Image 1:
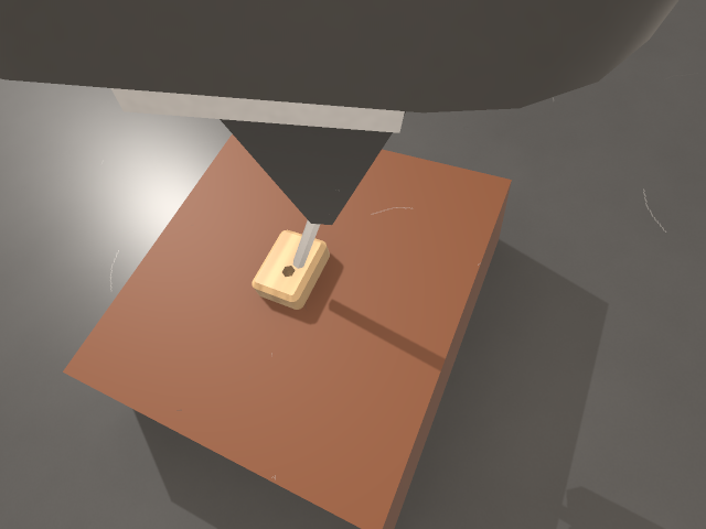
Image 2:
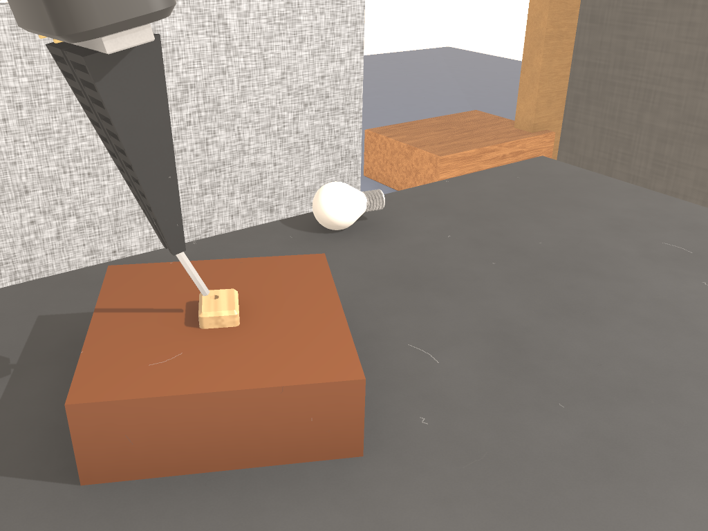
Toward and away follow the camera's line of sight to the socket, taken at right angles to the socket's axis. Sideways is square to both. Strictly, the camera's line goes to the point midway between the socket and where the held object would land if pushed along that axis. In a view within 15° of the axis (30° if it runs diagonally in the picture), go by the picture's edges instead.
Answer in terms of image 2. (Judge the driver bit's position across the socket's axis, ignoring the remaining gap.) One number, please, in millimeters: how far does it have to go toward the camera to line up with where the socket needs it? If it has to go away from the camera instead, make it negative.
-2 mm
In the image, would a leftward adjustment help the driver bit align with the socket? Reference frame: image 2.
No
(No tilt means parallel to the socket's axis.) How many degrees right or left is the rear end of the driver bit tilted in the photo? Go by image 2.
22° left.
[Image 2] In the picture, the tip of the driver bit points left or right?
right
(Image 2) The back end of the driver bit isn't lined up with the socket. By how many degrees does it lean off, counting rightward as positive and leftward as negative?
-22°
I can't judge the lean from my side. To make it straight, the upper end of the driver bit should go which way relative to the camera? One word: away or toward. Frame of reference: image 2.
away
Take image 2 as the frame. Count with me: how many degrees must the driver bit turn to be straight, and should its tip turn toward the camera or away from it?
14 degrees, toward the camera.
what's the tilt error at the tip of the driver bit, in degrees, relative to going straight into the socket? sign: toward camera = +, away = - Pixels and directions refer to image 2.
-14°
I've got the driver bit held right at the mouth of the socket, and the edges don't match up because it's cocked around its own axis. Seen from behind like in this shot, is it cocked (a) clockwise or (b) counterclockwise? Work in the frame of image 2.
b
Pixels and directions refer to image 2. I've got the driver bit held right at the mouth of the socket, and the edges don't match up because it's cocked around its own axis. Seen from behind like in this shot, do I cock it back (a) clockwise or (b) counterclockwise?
a
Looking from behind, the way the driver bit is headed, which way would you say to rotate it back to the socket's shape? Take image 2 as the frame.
Clockwise.
